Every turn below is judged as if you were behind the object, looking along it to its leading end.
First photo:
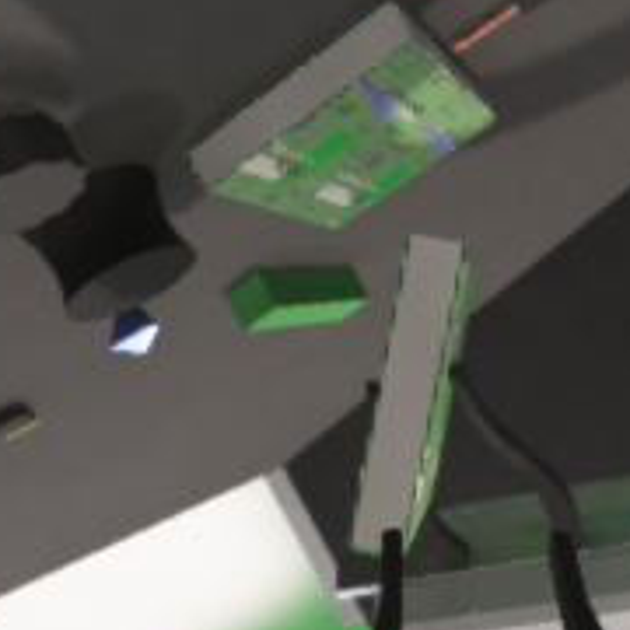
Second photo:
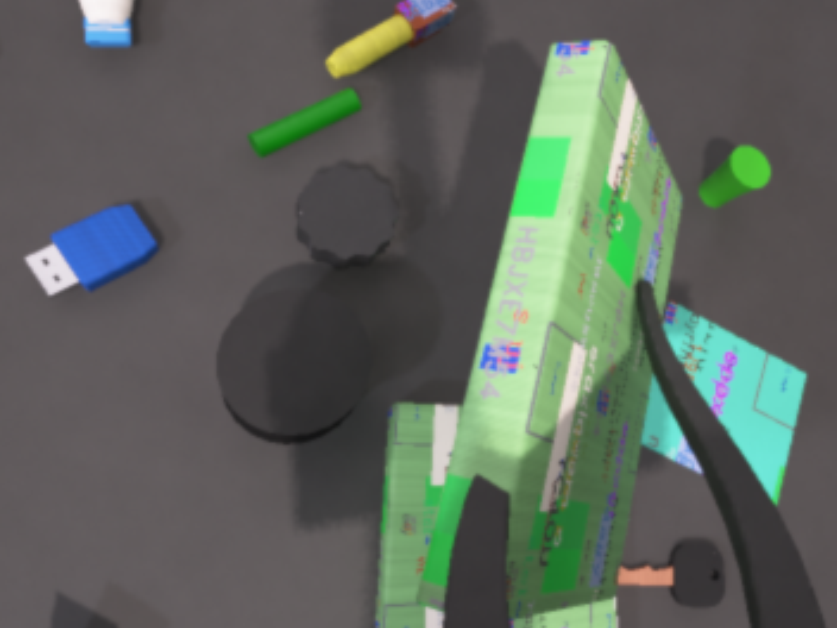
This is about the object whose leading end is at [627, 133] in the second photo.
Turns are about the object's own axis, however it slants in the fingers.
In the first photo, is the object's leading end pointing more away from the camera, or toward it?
Toward
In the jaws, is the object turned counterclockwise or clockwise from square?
Counterclockwise
